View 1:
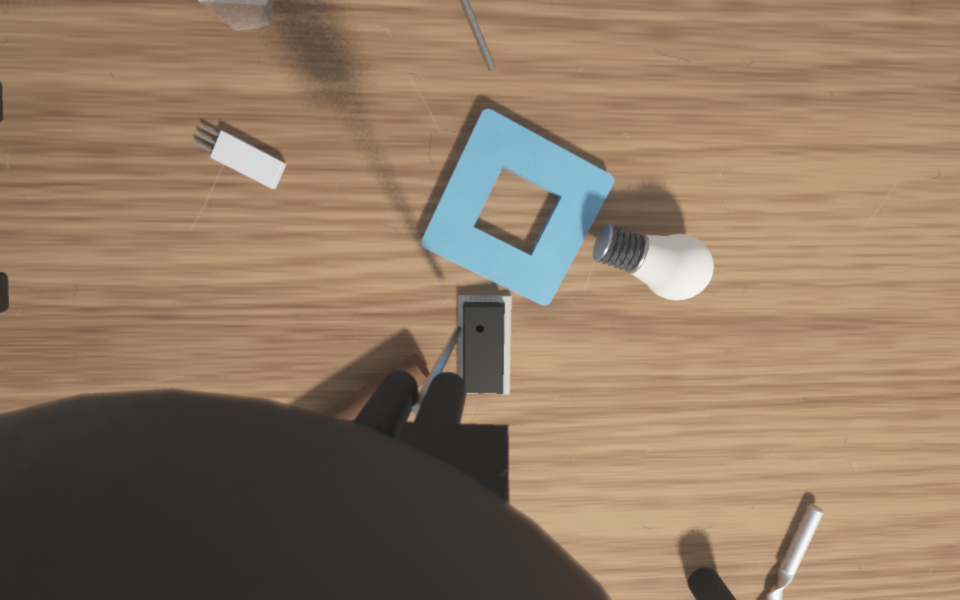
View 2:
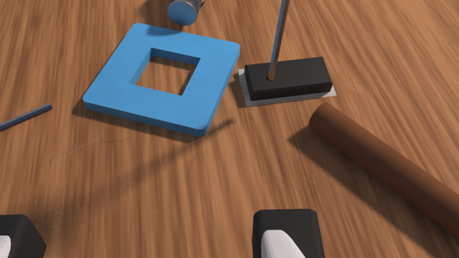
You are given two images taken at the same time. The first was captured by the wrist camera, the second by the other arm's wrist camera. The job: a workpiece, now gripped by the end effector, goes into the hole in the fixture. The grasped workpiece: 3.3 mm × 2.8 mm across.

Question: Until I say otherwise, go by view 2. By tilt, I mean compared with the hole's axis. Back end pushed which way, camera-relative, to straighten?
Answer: Away from the camera.
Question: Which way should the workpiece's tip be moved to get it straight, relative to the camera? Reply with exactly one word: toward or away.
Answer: toward
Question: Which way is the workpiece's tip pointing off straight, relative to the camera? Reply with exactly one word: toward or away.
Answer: away
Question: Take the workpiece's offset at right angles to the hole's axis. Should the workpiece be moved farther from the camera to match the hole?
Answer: Yes
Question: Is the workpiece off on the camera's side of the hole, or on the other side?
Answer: the camera's side
